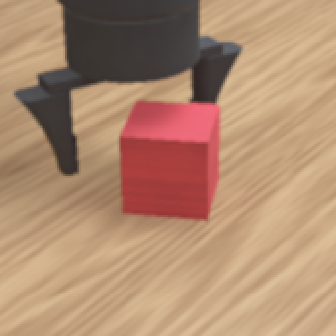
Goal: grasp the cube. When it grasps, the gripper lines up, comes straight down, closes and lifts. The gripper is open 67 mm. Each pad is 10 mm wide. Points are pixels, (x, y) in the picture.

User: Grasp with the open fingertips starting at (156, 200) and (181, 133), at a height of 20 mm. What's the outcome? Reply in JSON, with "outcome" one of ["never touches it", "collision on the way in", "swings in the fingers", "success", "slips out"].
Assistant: {"outcome": "success"}
